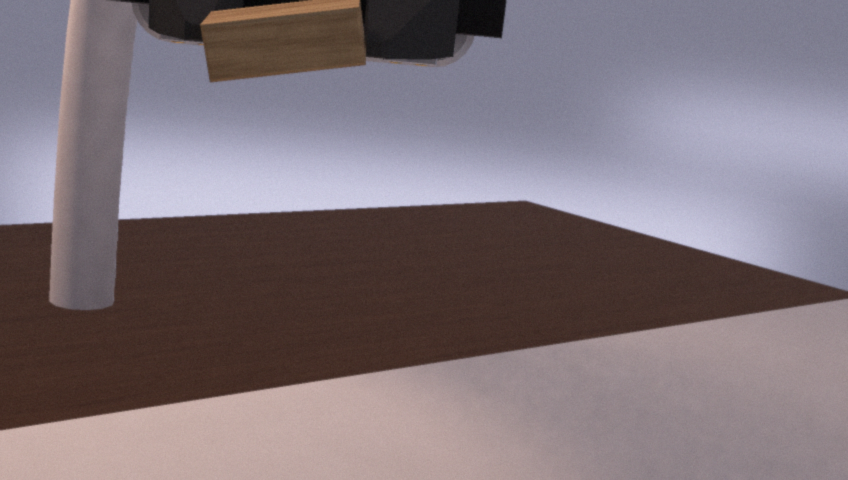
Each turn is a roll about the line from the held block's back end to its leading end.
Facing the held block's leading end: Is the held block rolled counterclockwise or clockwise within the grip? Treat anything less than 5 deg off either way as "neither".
counterclockwise

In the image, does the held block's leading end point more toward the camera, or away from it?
toward

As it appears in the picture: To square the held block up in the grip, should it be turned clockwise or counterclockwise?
clockwise

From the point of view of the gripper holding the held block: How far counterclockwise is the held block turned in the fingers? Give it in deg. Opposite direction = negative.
-12

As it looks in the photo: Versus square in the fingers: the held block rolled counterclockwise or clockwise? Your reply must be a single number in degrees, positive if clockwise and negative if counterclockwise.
-12
